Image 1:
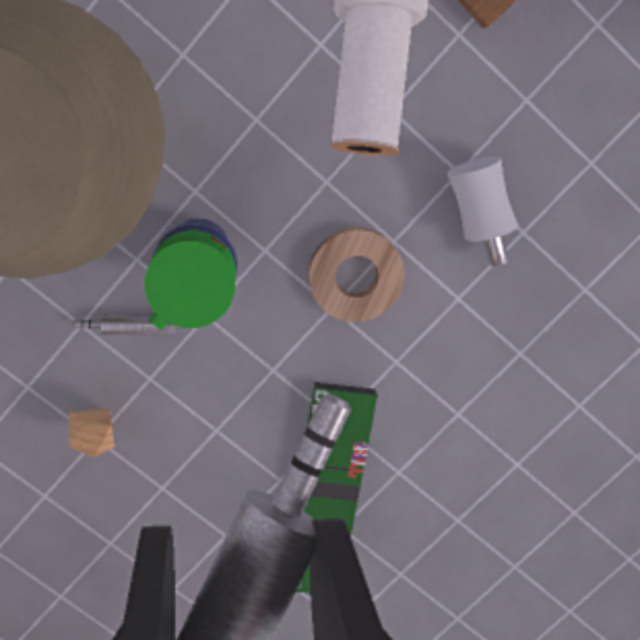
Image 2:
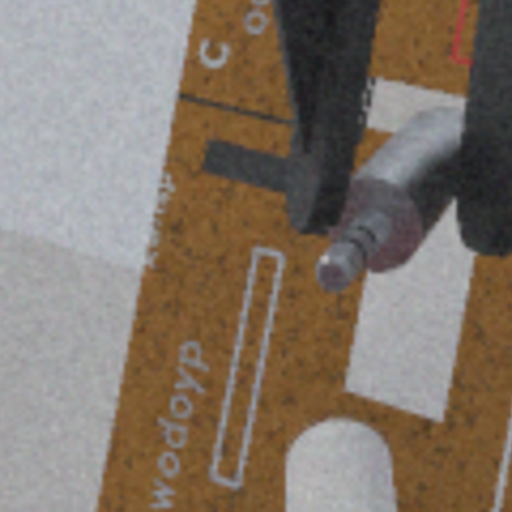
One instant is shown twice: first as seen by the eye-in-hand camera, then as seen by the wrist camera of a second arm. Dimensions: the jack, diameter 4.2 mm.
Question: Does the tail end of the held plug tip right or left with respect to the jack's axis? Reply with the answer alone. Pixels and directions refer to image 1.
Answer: Left
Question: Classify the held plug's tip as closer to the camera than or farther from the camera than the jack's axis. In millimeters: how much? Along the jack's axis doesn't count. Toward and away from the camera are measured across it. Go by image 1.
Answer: 1.2 mm closer
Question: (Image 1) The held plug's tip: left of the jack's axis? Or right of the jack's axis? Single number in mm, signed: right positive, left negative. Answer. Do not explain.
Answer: 0.2
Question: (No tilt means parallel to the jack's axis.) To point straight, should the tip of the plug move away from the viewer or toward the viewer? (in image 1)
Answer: toward
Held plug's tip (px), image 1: [338, 398]
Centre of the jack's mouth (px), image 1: [364, 148]
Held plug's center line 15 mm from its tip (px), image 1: [280, 520]
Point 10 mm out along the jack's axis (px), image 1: [354, 236]
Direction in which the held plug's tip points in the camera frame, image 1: [0.43, -0.90, 0.00]
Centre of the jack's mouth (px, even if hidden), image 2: [338, 463]
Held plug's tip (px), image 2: [331, 275]
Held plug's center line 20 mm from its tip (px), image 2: [389, 206]
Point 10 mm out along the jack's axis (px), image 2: [334, 391]
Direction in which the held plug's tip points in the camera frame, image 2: [-0.29, 0.18, -0.94]
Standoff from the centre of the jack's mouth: 28.2 mm
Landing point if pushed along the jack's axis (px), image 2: [341, 448]
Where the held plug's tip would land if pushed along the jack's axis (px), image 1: [366, 147]
